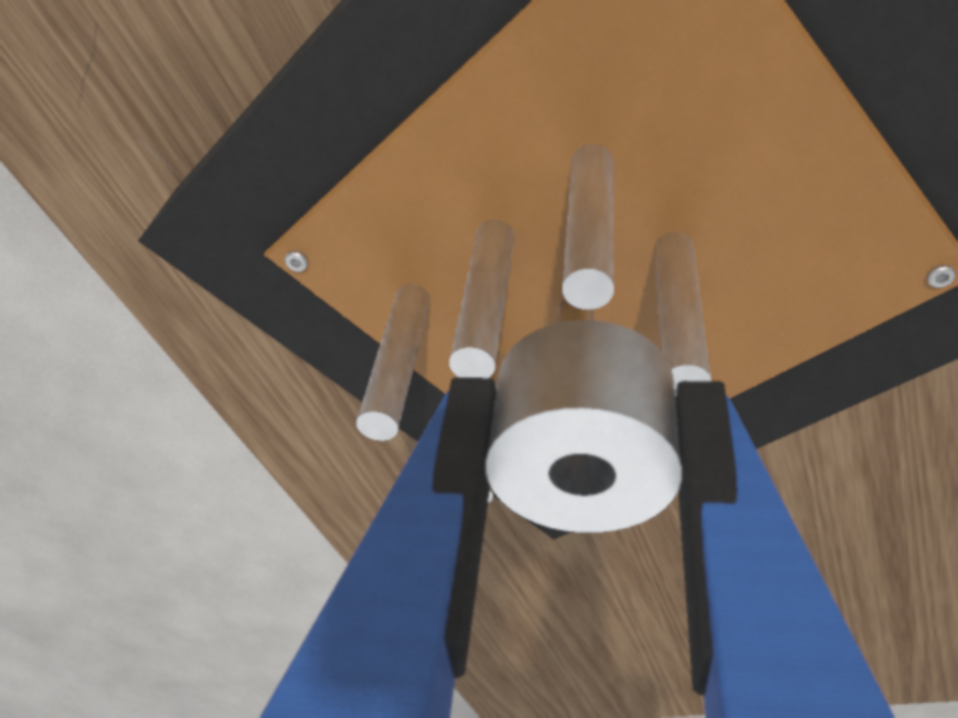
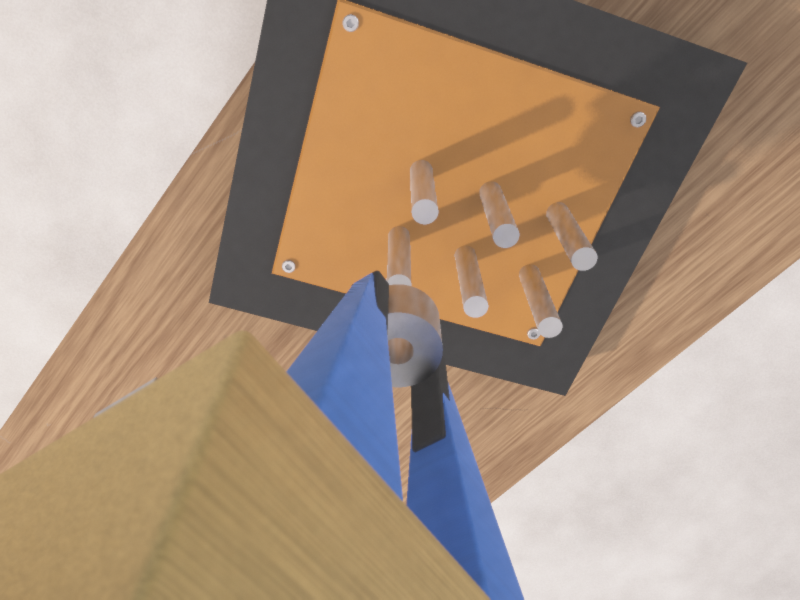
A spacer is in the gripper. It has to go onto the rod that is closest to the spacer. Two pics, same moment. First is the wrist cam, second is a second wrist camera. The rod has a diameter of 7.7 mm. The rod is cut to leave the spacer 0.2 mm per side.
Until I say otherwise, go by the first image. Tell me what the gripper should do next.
It's lined up and straight, so slide it straight on.

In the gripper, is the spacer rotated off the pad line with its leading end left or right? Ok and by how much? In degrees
0°
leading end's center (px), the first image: (585,384)
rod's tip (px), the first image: (588,289)
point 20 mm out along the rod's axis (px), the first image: (585,381)
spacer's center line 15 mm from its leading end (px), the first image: (582,472)
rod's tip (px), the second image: (398,285)
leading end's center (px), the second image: (398,320)
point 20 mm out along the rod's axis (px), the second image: (398,318)
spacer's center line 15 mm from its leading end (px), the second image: (398,350)
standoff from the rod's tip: 20.7 mm
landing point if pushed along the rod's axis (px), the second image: (398,285)
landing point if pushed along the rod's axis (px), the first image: (588,288)

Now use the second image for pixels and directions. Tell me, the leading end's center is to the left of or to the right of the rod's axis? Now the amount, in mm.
left, 0.2 mm
